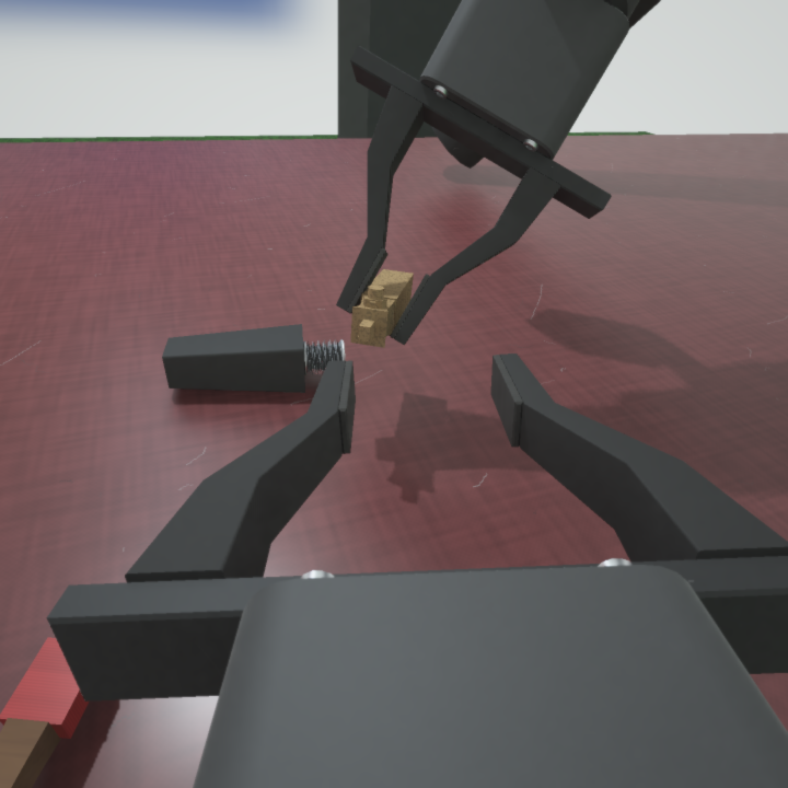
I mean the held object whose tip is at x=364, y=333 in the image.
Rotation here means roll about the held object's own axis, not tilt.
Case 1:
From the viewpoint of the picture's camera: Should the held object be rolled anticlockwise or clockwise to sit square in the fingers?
Clockwise
